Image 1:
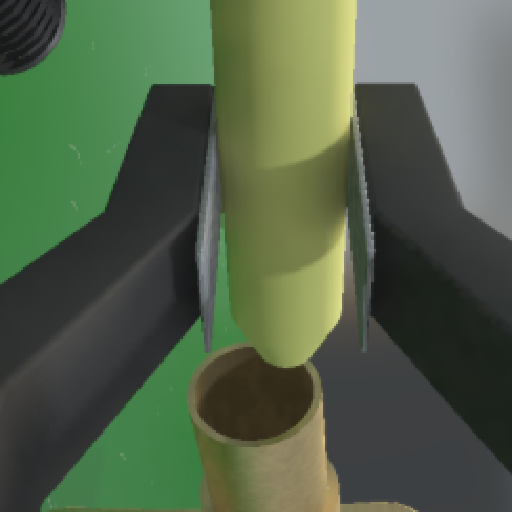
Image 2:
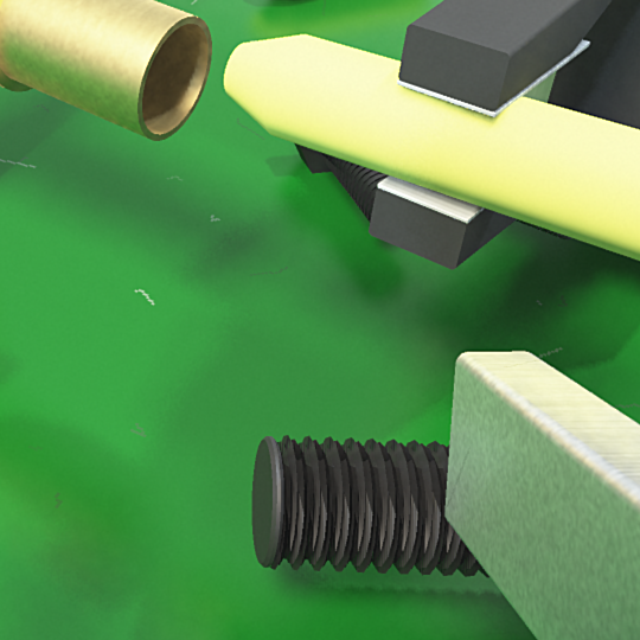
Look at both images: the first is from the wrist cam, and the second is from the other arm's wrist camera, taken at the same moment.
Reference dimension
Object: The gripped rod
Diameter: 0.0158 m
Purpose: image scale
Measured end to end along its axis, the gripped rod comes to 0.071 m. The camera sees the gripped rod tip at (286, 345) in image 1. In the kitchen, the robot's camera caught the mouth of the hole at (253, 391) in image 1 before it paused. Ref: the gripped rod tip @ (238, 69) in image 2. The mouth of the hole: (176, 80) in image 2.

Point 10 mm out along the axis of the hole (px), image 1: (247, 352)
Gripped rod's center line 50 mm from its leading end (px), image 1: (283, 66)
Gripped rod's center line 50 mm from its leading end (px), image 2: (549, 167)
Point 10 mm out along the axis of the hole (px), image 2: (226, 100)
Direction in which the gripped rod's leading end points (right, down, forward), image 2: [-0.81, -0.38, 0.45]
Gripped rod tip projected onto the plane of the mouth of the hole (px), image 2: (179, 47)
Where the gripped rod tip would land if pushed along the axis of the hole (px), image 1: (290, 390)
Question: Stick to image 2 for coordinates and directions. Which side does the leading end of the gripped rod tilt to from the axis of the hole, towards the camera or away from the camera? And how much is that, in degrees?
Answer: Away, 1°
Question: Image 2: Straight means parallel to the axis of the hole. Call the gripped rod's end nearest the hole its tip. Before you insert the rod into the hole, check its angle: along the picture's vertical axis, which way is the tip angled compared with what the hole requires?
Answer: Down
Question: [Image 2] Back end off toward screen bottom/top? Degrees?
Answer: Toward screen top, 3°
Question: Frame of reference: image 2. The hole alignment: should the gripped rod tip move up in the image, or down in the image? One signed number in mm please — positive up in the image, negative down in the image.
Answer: -5.1
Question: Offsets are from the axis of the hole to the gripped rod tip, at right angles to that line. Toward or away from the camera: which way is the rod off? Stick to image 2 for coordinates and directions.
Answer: Toward the camera
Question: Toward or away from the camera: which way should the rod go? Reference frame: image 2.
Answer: Away from the camera
